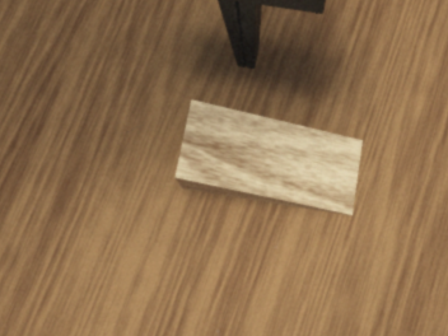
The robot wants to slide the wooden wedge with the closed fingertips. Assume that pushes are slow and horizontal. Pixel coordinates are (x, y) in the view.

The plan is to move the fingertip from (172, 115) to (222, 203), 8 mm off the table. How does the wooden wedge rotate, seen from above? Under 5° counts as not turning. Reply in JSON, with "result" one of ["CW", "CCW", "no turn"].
{"result": "CCW"}
